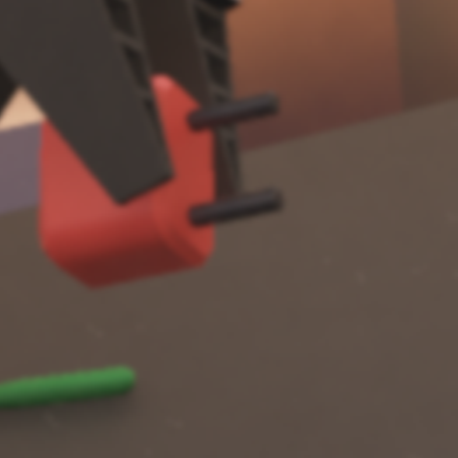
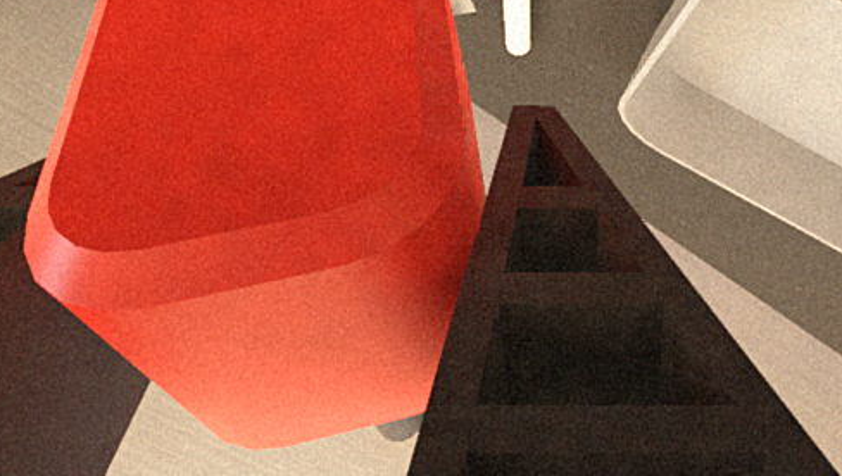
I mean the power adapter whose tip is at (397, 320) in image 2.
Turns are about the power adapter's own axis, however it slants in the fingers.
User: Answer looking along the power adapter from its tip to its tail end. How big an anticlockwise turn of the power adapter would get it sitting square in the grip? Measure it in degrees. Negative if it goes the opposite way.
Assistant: 14
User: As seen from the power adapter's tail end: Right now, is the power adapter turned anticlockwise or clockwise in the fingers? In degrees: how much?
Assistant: anticlockwise, 14°
